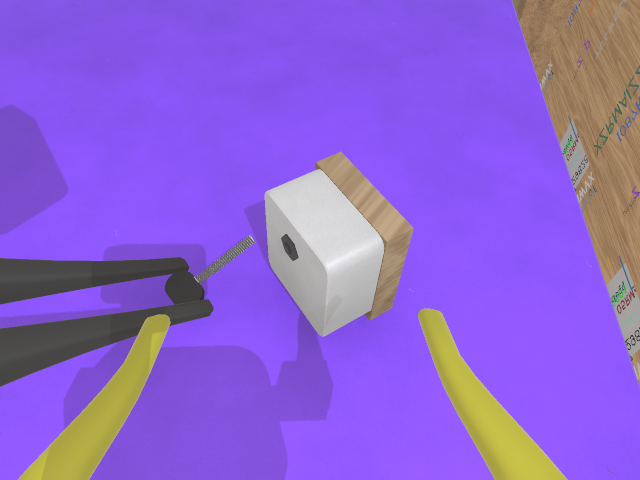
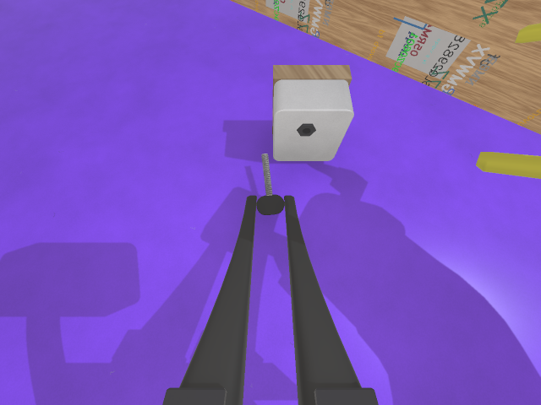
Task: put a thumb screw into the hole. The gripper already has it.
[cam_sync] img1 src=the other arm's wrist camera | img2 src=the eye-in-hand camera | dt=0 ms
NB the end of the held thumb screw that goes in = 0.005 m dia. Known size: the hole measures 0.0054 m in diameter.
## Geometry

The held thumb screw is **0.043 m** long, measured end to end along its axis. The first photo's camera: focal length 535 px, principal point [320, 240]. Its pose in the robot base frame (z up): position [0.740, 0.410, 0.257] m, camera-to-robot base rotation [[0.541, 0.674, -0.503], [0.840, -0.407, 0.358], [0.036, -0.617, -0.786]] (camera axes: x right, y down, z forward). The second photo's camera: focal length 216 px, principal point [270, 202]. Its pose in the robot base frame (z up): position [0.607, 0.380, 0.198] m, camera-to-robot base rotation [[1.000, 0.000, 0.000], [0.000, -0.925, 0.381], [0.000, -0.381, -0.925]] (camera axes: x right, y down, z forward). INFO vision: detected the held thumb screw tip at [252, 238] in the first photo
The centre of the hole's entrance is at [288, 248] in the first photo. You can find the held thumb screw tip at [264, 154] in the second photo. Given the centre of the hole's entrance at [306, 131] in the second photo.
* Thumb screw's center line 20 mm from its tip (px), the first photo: [216, 266]
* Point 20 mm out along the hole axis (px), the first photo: [242, 270]
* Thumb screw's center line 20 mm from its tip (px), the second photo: [267, 181]
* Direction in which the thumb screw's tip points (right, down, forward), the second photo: [-0.11, -0.98, 0.16]
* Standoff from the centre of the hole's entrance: 3 mm
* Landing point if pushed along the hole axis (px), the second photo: [264, 151]
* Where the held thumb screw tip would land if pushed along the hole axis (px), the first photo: [258, 236]
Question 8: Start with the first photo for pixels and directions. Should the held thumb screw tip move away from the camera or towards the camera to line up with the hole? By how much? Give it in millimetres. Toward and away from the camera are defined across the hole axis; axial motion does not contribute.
33 mm towards
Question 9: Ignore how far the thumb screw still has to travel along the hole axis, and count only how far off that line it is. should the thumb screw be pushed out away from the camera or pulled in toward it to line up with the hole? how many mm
pulled in toward the camera, 33 mm
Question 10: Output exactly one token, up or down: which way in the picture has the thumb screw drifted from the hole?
up
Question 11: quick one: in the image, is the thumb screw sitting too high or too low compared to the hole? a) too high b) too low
a
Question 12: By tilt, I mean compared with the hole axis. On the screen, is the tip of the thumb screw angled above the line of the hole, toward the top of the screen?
Yes
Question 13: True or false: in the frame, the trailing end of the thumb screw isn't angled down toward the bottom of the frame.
False
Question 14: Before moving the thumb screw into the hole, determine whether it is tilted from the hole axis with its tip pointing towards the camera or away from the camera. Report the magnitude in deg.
7 degrees towards
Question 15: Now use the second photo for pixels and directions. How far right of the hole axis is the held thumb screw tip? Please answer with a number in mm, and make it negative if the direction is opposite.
-28
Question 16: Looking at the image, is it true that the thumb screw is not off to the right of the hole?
Yes
